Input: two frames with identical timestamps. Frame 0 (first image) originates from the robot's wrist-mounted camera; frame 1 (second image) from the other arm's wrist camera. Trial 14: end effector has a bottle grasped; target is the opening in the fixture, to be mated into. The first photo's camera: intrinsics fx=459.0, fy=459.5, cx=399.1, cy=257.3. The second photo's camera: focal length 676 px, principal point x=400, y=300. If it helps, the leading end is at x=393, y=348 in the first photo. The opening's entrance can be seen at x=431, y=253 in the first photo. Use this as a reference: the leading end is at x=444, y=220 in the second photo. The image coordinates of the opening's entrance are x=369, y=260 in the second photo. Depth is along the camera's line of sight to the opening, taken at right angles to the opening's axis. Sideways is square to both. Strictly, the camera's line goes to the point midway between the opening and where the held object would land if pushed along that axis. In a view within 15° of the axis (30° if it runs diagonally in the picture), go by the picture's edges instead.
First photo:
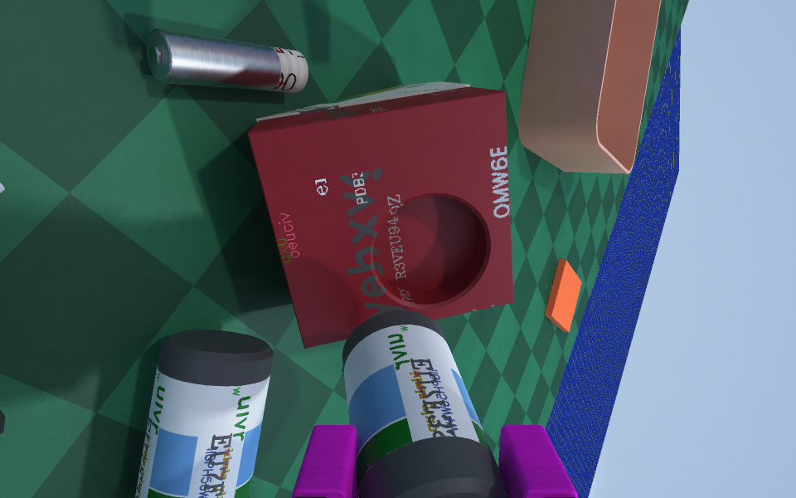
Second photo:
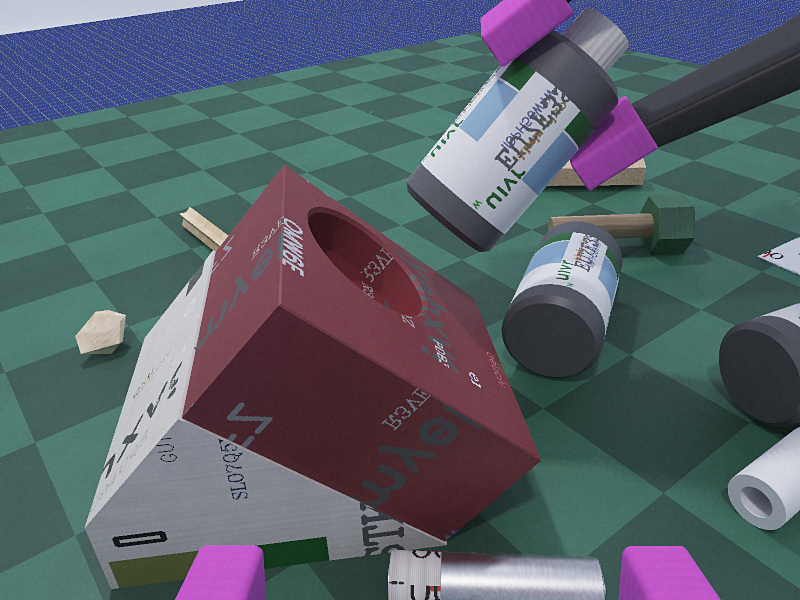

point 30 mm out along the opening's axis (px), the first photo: x=457, y=292
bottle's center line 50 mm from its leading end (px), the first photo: x=430, y=489
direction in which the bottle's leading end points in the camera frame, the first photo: [-0.19, -0.51, 0.84]
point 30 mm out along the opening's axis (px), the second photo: x=441, y=180
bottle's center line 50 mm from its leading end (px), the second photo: x=553, y=91
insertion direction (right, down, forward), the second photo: [-0.65, 0.68, 0.34]
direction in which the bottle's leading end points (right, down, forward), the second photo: [-0.63, 0.75, 0.21]
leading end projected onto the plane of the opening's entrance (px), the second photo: x=410, y=256
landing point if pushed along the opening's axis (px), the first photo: x=385, y=323

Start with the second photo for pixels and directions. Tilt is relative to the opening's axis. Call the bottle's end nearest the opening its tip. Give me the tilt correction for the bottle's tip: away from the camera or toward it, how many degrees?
Away from the camera, 8°

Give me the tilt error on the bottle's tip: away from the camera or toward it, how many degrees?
Toward the camera, 8°

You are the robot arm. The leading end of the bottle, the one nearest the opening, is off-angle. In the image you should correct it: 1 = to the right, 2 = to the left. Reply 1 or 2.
2

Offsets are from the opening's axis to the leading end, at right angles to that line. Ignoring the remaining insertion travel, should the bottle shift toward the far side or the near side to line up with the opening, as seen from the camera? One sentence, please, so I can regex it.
It should shift toward the near side.

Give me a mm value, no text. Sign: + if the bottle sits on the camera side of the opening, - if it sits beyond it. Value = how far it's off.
-29.6
